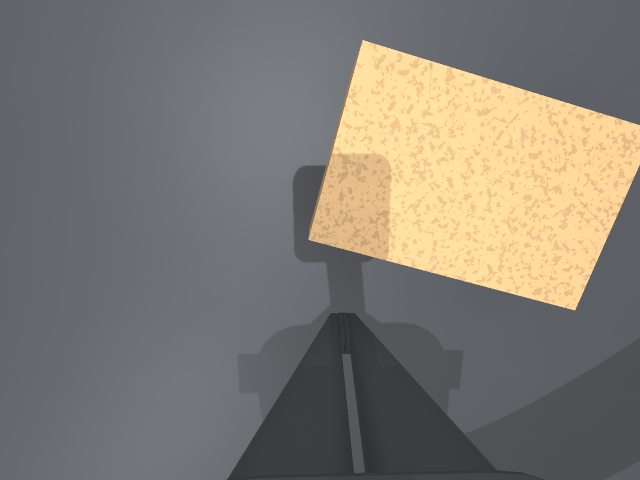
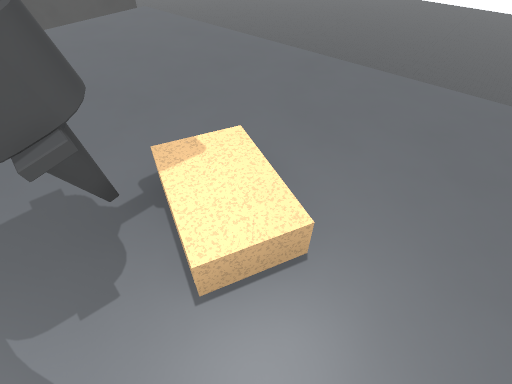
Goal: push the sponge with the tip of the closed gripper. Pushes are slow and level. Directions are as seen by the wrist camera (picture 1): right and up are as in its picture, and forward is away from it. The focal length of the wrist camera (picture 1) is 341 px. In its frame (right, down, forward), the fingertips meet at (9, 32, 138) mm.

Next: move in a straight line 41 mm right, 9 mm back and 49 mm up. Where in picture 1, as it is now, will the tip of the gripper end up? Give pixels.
(452, 195)

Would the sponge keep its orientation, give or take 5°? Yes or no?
Yes

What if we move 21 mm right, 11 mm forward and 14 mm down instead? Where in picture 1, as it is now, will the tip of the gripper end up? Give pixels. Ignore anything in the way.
(387, 344)
